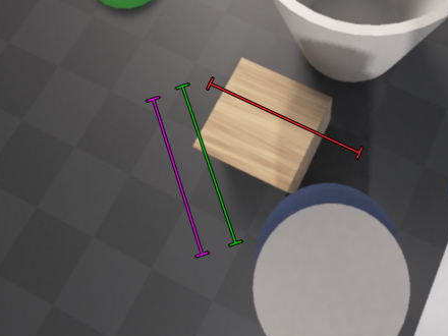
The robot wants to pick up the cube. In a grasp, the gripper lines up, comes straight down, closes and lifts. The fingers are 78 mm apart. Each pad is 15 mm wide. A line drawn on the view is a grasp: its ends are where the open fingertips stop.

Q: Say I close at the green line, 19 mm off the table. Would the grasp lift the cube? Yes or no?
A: No
